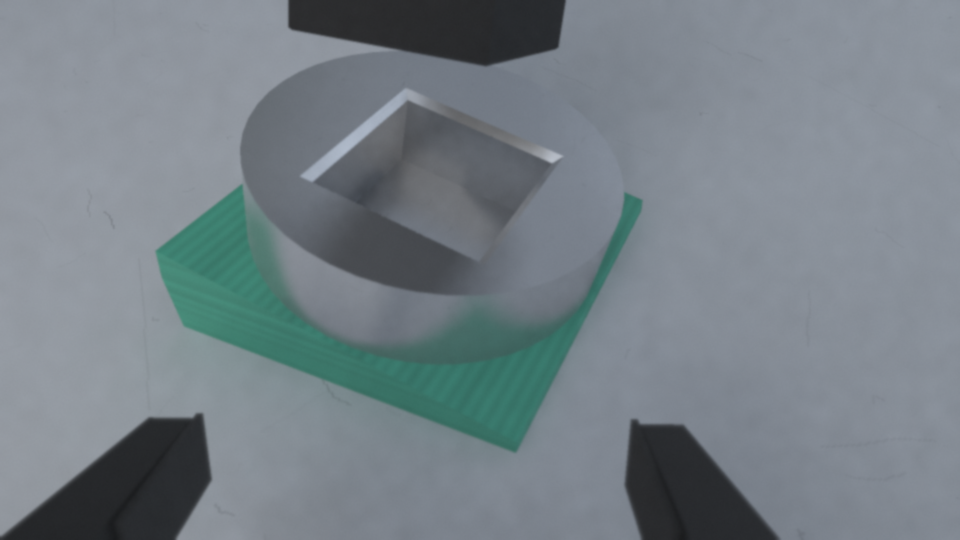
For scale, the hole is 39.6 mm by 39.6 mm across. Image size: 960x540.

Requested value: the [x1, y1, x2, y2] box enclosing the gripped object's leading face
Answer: [291, 22, 555, 66]
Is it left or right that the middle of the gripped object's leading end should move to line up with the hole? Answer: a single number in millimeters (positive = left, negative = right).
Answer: -5.1
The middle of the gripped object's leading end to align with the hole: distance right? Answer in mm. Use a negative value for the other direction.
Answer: +5.1
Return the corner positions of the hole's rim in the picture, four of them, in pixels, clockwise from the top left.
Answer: (312, 175), (408, 93), (553, 157), (480, 255)
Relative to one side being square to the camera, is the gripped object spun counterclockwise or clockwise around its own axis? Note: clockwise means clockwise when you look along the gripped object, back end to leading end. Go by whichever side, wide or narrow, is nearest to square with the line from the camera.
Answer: clockwise
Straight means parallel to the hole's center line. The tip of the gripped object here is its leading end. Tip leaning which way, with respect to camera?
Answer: Toward the camera.
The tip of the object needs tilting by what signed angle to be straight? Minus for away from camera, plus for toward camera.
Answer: -21.5°
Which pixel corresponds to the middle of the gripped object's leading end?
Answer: (433, 40)
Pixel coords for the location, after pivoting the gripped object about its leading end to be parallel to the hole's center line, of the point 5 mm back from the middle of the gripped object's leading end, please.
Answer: (436, 16)
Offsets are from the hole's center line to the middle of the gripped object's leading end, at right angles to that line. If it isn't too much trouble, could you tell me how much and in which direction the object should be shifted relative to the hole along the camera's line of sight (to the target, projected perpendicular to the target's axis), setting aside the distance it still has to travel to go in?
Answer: 2.1 mm toward the camera
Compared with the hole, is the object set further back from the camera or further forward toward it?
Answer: Further back
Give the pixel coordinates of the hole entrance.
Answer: (440, 165)
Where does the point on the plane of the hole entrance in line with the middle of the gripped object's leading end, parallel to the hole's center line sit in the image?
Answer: (418, 156)
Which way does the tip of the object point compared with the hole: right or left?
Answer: Right
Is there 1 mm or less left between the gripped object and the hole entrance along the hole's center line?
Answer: no
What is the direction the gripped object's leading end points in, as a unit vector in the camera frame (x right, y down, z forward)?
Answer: [-0.12, 0.90, 0.42]
